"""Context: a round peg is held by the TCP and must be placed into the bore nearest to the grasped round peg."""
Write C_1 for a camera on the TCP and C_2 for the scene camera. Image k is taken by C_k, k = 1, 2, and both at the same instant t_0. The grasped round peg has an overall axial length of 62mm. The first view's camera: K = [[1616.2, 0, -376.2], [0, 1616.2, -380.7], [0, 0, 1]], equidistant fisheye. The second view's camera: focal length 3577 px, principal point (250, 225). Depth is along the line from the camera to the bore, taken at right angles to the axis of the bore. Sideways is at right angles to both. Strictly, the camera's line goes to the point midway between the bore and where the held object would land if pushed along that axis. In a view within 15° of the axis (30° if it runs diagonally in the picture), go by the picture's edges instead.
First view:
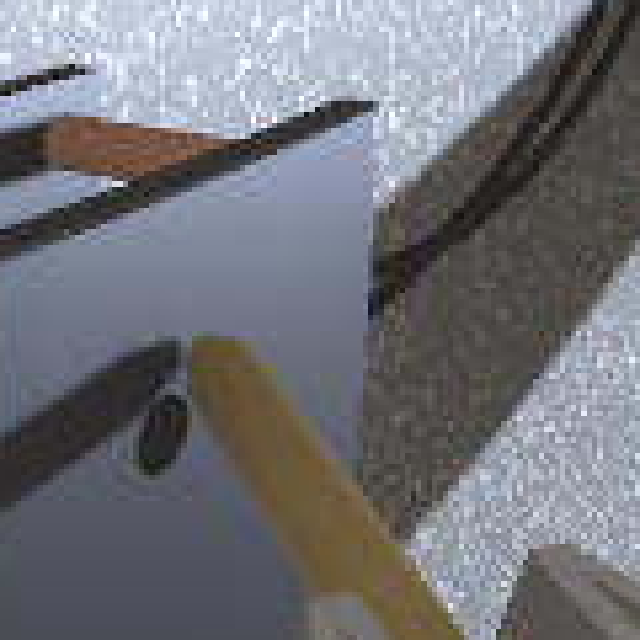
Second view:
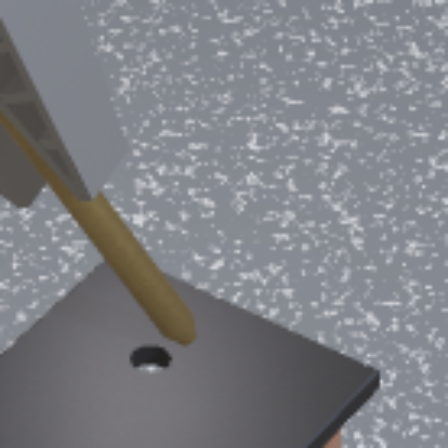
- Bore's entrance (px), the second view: (150, 358)
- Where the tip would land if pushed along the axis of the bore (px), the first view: (191, 346)
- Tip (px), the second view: (189, 339)
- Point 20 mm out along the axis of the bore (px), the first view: (420, 505)
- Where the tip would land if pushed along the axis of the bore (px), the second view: (188, 345)
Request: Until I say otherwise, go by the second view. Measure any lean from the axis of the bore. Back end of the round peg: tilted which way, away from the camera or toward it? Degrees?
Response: Away from the camera, 6.7°
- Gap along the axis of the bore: 1 mm
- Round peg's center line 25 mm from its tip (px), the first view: (361, 578)
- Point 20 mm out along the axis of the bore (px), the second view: (154, 253)
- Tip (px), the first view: (205, 349)
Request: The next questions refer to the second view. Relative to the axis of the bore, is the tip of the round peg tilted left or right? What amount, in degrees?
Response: Right, 33.9°
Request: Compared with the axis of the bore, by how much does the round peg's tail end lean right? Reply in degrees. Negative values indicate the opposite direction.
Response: -33.9
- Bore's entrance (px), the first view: (163, 434)
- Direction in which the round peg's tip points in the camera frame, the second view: [0.52, 0.72, 0.46]
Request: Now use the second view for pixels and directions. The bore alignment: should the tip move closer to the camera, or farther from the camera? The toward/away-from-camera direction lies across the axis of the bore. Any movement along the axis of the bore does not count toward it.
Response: Closer
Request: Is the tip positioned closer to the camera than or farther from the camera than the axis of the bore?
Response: Farther
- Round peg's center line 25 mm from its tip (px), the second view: (96, 216)
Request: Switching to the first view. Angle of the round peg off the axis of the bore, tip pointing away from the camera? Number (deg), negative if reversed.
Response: 23.6
